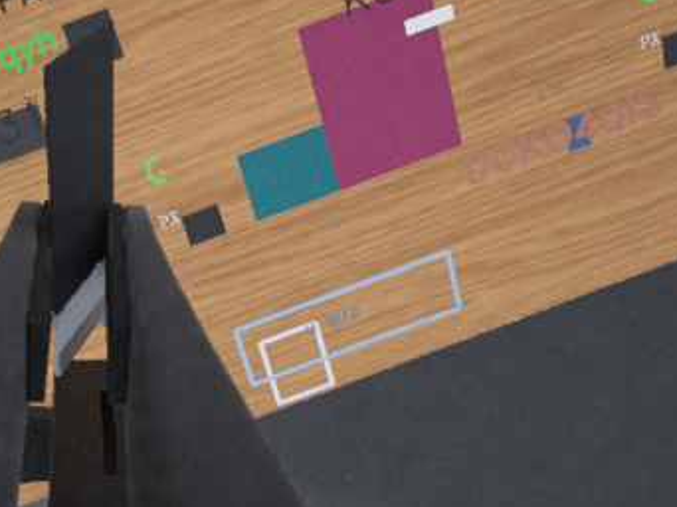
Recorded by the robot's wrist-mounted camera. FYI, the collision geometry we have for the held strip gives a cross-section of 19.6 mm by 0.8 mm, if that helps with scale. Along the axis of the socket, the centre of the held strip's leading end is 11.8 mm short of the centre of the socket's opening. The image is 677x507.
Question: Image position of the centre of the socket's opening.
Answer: (108, 427)
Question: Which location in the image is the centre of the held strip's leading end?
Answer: (86, 335)
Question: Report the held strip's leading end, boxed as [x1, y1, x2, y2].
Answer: [55, 299, 114, 376]
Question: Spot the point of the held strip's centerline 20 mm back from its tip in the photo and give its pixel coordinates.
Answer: (84, 214)
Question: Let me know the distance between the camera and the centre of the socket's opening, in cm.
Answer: 12.5 cm
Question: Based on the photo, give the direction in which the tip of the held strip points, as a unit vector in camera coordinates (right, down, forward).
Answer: [-0.01, 0.85, 0.52]
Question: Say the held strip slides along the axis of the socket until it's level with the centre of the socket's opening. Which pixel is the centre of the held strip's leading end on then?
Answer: (87, 404)
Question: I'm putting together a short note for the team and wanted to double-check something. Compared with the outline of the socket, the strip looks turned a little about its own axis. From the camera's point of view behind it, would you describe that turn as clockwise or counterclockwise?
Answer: Clockwise
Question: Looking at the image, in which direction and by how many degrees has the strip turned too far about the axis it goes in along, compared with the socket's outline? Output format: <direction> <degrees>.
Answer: clockwise 24.3
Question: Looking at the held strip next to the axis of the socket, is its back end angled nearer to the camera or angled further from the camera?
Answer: nearer
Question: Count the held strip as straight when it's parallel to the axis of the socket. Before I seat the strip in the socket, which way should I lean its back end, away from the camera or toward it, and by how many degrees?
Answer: Away from the camera, by 7.4 degrees.
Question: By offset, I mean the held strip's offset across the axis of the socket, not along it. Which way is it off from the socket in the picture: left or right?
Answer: Left
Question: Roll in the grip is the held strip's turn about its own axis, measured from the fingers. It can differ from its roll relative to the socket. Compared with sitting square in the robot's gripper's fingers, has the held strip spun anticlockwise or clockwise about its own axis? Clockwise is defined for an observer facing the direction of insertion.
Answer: clockwise
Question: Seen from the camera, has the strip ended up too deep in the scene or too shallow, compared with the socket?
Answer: Too deep
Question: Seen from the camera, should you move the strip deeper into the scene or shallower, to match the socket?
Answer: Shallower
